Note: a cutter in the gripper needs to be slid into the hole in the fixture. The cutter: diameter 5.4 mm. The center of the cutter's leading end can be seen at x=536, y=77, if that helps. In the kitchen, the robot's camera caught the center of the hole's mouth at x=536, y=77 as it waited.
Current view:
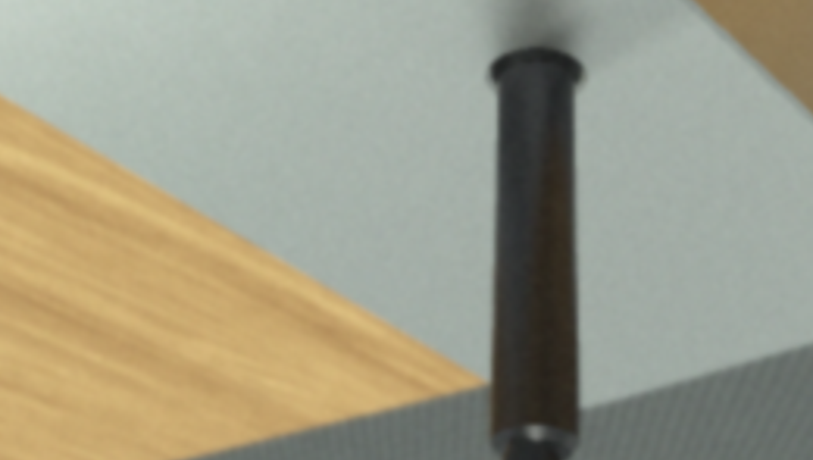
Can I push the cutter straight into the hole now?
Yes. It's lined up and straight, so guide it straight in.
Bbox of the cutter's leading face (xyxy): [505, 59, 566, 94]
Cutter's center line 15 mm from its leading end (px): x=535, y=275
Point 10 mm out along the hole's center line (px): x=536, y=204
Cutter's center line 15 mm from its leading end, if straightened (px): x=536, y=275
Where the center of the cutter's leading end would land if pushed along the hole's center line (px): x=536, y=75
